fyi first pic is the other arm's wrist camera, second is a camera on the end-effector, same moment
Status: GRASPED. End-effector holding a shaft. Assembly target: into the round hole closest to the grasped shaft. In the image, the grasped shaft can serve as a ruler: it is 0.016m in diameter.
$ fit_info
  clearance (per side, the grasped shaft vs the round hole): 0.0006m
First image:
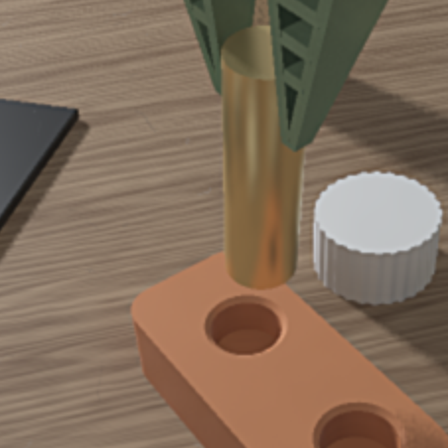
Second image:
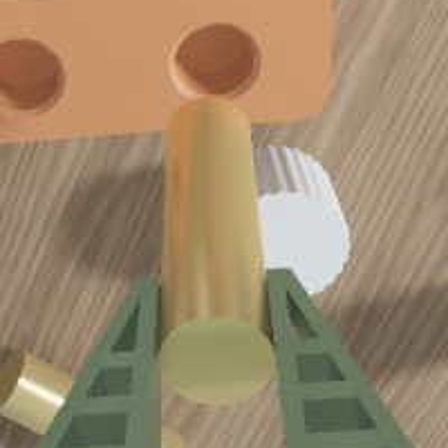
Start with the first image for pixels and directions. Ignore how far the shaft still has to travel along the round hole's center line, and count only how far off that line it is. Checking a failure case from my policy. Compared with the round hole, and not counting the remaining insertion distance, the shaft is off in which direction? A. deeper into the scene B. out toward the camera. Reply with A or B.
B

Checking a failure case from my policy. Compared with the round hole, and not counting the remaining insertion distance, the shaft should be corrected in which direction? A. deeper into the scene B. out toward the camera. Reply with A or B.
A

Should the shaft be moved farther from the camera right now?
Yes

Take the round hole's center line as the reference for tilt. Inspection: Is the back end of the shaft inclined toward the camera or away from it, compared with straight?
The back end is inclined 4.3° toward the camera.

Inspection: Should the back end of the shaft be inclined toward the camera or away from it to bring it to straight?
The back end should be inclined 4.3° away from the camera.

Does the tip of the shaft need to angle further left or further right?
Further right

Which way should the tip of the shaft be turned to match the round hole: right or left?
Right

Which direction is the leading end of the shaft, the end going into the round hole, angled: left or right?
left

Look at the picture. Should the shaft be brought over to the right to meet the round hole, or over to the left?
left
